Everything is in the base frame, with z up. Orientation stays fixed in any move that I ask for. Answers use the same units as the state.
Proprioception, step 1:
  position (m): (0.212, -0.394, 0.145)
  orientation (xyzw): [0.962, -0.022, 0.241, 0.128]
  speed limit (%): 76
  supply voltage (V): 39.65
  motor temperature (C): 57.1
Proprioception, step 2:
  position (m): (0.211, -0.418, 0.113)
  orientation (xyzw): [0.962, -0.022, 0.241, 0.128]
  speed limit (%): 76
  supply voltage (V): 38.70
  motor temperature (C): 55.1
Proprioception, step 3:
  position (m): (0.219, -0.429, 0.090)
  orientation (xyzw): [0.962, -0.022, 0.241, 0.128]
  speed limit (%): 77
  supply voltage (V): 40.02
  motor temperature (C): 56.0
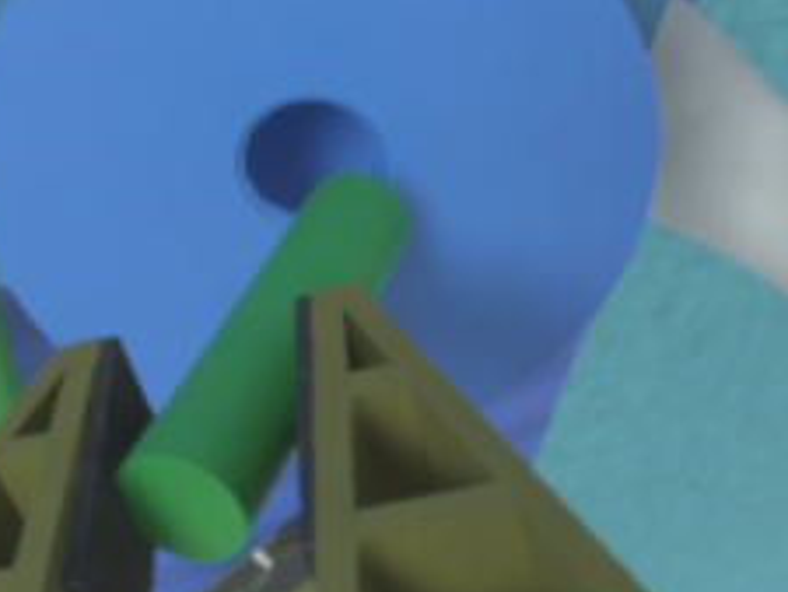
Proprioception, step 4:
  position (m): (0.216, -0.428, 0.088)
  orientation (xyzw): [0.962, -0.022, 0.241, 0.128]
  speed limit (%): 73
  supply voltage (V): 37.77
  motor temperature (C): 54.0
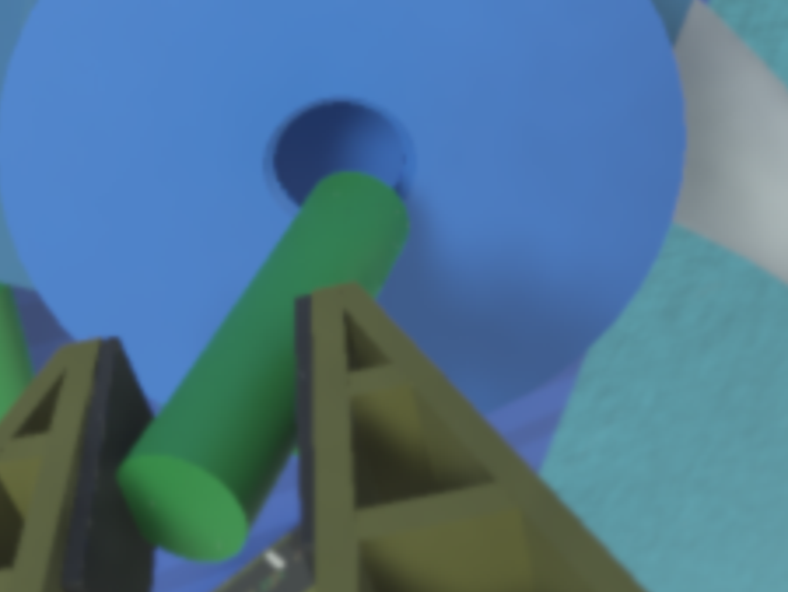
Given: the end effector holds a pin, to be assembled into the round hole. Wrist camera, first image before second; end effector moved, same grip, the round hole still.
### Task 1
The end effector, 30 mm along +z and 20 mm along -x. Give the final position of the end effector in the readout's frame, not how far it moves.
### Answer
(0.196, -0.428, 0.118)
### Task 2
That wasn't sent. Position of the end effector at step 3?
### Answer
(0.219, -0.429, 0.090)
